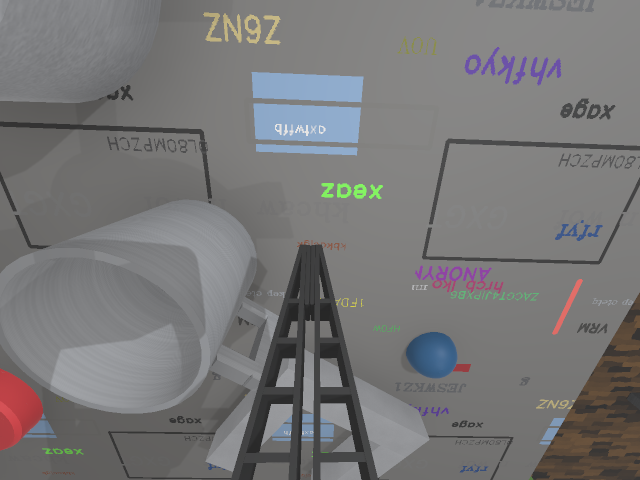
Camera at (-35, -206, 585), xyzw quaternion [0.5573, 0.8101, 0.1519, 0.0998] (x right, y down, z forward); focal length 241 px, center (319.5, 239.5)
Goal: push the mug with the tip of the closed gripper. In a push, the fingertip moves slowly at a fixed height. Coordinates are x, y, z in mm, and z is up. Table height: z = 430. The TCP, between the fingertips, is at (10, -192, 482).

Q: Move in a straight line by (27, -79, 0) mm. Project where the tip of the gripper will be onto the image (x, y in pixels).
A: (130, 249)

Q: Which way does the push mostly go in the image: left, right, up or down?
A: left

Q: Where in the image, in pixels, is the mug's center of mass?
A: (181, 287)

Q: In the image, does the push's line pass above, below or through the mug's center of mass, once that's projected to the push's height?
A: Above it

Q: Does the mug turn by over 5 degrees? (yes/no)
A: yes

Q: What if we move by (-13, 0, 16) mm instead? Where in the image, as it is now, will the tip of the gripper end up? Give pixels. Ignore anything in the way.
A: (321, 243)

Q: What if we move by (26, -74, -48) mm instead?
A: (192, 222)

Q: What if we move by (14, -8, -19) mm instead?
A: (289, 258)

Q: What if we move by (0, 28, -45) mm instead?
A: (352, 240)
